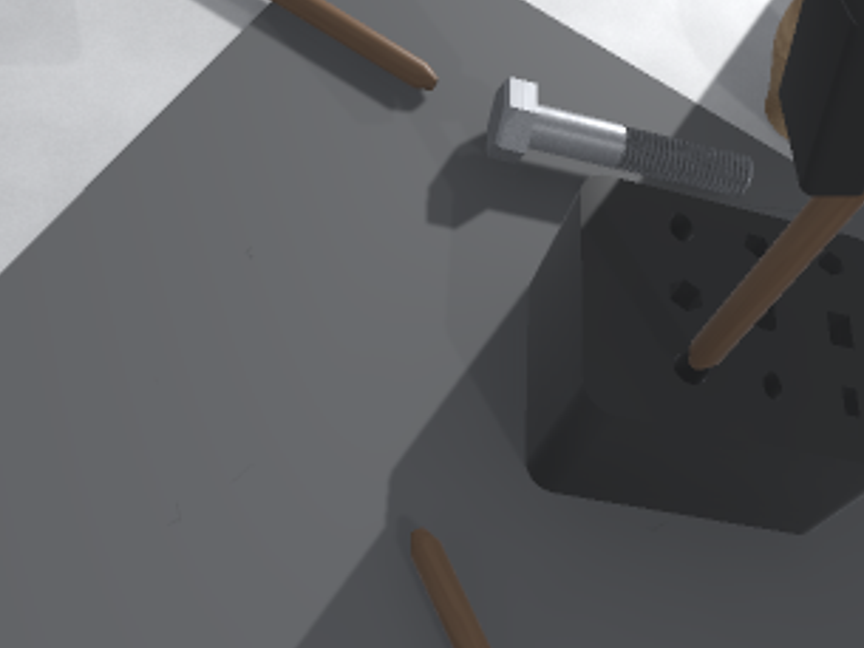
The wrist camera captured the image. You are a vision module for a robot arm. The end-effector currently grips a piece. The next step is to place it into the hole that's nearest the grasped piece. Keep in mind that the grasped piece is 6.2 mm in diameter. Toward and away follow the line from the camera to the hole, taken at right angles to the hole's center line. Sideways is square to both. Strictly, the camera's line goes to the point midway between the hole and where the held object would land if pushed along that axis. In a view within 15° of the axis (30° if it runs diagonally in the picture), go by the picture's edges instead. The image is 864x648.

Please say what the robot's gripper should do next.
It's lined up and straight, so slide it straight in.
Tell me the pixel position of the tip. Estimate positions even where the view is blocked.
(696, 362)
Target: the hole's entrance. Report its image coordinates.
(690, 368)
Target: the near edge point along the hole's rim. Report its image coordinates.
(681, 379)
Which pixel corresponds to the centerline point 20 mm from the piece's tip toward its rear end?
(755, 295)
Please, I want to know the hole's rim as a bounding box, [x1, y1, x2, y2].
[673, 352, 707, 384]
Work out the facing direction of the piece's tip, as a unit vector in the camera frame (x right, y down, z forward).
[-0.27, 0.40, 0.88]
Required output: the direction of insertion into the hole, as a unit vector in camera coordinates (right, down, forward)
[-0.26, 0.40, 0.88]
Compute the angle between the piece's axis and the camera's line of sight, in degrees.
45
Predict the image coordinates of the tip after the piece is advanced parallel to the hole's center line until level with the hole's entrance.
(690, 369)
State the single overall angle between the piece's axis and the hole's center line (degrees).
0
